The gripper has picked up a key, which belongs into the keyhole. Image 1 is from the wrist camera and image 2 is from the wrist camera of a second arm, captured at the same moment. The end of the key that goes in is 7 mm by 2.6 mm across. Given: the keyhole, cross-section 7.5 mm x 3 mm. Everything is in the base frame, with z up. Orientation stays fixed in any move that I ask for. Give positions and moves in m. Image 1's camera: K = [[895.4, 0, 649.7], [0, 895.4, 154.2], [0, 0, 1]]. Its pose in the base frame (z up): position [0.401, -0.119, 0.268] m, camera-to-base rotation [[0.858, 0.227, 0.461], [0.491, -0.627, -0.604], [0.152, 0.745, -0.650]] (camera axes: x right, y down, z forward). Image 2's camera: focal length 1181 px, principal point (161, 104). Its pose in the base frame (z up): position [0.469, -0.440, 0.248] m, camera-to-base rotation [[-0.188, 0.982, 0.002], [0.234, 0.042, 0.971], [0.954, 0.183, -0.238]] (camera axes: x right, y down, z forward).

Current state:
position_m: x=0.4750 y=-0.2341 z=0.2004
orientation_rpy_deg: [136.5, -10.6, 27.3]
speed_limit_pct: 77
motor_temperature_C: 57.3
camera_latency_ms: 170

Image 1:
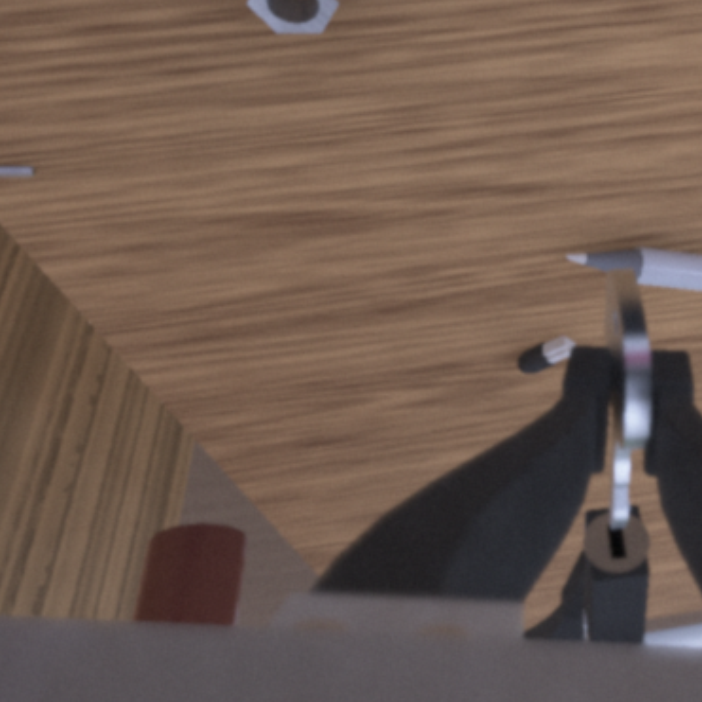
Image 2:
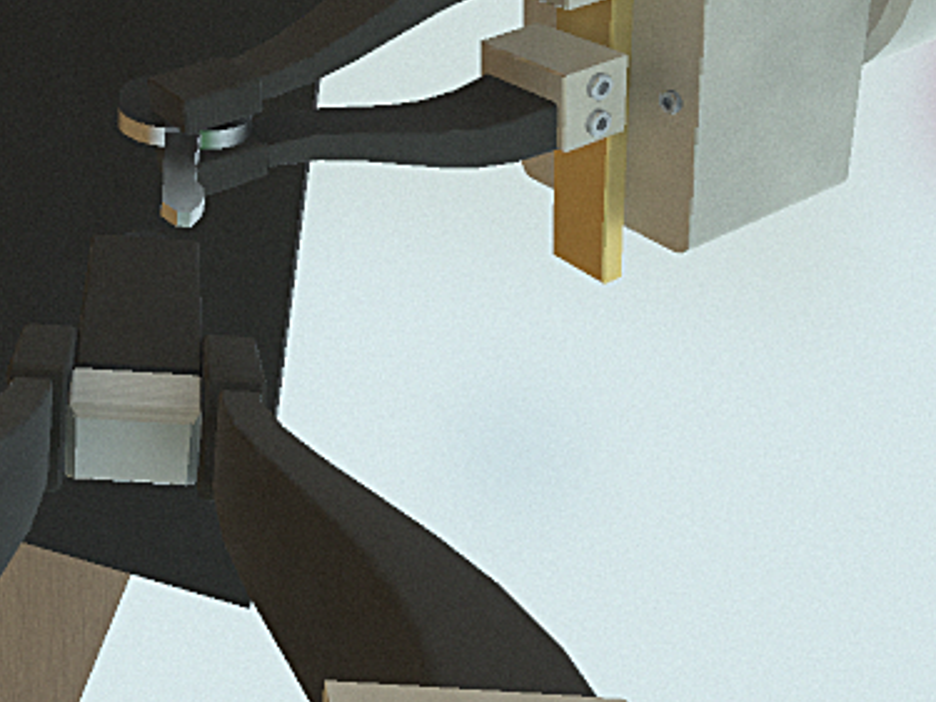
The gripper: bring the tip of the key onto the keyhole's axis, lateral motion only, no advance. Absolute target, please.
x=0.4766 y=-0.2351 z=0.1949
